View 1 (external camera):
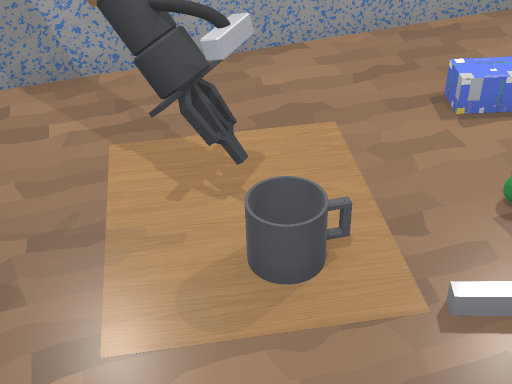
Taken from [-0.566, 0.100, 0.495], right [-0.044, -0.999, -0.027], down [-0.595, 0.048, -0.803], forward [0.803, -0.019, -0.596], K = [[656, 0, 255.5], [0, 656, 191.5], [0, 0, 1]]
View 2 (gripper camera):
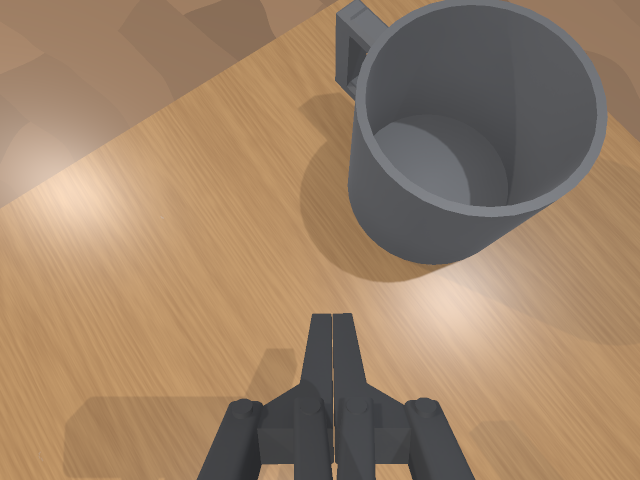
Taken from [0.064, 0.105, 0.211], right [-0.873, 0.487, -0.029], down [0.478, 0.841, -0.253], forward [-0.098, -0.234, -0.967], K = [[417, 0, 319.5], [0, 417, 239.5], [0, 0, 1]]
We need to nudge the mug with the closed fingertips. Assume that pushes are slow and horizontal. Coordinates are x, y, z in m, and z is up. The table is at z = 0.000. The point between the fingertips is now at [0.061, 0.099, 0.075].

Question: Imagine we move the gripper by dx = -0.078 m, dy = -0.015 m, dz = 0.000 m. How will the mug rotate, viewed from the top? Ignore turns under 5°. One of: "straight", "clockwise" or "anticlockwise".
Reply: anticlockwise

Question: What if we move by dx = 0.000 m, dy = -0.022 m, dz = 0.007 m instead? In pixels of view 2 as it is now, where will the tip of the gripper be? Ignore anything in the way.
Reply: [297, 264]

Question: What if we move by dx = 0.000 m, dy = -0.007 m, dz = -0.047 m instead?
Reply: [324, 318]

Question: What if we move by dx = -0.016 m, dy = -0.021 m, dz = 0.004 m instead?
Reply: [343, 244]

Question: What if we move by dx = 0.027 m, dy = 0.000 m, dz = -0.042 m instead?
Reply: [274, 366]
